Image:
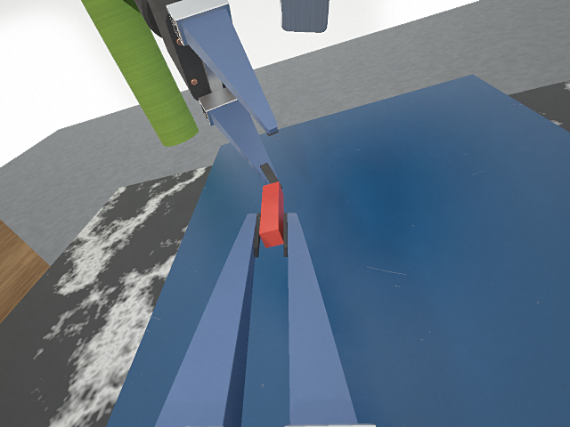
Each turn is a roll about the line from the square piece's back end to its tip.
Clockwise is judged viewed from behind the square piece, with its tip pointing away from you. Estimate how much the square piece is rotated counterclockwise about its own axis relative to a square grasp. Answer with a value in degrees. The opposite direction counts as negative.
+16

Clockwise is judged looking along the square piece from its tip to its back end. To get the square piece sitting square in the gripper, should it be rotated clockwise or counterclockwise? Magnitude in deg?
16° counterclockwise
